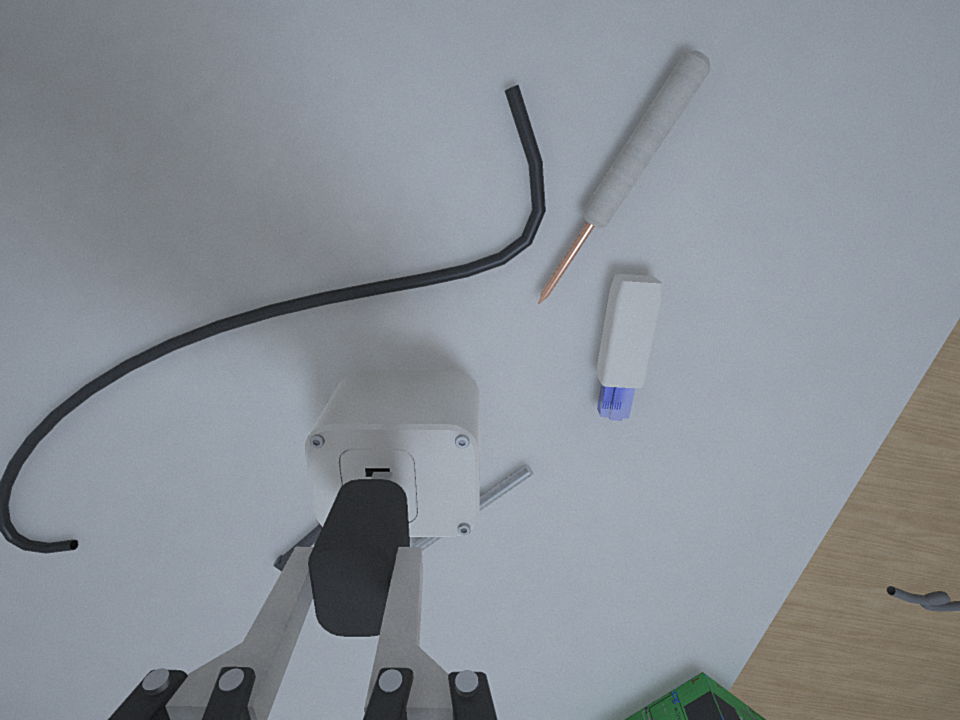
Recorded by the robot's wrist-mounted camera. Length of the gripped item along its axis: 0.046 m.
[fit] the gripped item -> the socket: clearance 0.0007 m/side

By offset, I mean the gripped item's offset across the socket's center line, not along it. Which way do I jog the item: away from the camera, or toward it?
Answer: away
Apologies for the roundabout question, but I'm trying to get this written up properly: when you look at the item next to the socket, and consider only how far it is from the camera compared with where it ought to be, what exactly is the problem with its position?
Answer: It's too close to the camera
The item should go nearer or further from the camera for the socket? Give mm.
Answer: Further, 1 mm.
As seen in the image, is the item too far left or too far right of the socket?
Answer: Too far right
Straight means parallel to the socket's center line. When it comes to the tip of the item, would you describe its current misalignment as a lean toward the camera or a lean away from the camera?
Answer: Away
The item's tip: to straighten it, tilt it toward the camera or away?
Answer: Toward, by 3°.
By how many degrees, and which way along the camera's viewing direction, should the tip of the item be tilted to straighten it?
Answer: 3° toward the camera
